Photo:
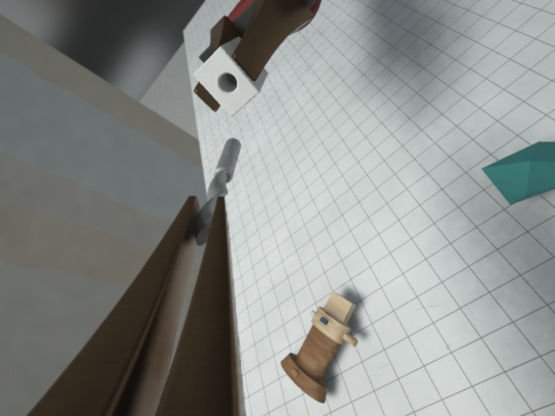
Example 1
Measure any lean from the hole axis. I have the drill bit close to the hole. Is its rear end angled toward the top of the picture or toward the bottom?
Bottom

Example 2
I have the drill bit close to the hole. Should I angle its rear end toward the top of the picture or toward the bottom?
Top

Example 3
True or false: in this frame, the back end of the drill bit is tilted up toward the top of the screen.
False

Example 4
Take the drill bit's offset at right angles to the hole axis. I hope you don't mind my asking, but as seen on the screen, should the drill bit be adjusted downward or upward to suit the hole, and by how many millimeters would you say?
Upward, 29 mm

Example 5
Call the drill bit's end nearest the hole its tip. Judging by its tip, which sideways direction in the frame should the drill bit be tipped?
Right

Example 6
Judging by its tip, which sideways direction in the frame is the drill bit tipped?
Left
